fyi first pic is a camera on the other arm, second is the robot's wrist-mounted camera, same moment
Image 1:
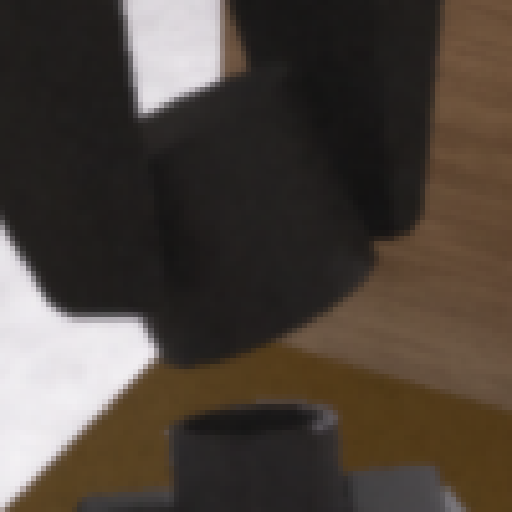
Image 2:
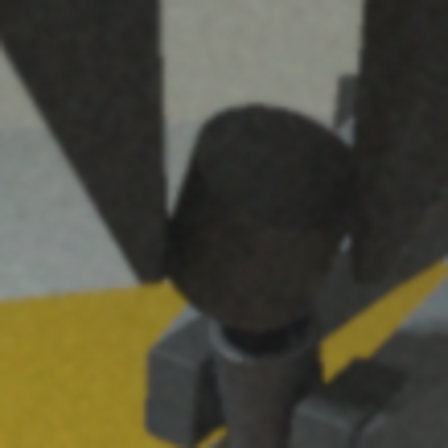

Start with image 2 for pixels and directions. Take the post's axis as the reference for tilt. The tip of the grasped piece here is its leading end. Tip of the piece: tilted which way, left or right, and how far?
21.1° to the left
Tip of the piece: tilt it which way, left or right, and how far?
21.1° to the right
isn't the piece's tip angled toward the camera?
no
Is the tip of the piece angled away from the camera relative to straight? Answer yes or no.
yes
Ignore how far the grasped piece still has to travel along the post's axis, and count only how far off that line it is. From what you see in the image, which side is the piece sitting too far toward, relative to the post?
The left
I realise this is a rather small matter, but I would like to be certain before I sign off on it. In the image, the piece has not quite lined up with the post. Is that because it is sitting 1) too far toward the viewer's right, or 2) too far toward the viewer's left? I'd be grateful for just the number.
2
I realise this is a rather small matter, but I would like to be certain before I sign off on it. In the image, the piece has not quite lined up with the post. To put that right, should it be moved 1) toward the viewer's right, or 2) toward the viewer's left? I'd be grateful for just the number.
1
